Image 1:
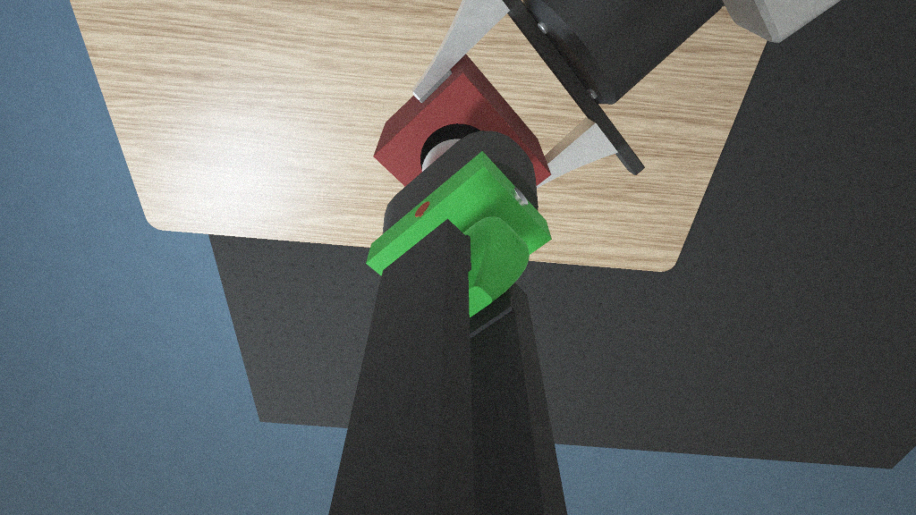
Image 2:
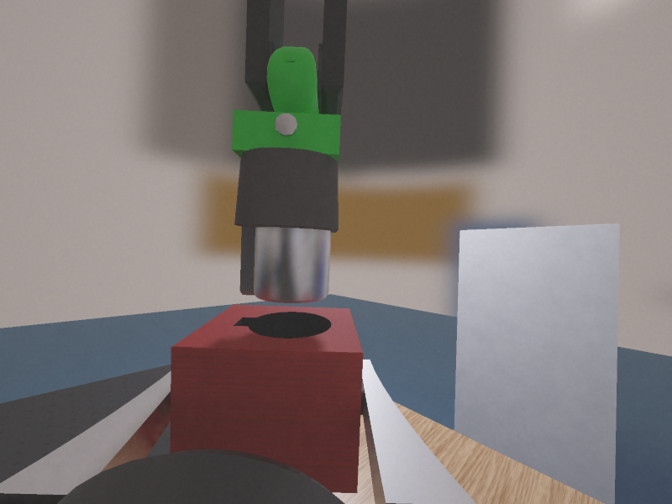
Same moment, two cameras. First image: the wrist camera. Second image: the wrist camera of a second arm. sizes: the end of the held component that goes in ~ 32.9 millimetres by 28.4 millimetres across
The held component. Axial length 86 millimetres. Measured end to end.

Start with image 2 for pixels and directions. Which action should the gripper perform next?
It's lined up and straight, so guide it straight in.
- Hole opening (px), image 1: [458, 160]
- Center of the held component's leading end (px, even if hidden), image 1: [458, 172]
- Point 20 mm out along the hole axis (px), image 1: [458, 181]
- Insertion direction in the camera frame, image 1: [-0.01, -0.55, 0.83]
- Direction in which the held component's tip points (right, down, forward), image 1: [-0.01, -0.55, 0.83]
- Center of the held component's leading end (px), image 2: [291, 294]
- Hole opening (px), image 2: [290, 323]
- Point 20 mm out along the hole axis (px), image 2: [292, 271]
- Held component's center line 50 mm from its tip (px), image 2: [296, 163]
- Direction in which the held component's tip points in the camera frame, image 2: [-0.04, 1.00, 0.04]
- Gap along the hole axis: 11 mm
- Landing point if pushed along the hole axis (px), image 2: [290, 322]
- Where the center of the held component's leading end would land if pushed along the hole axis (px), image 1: [458, 161]
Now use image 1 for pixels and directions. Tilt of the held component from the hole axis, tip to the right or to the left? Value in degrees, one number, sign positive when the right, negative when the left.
0
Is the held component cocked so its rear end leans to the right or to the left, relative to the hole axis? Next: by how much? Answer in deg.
0 deg
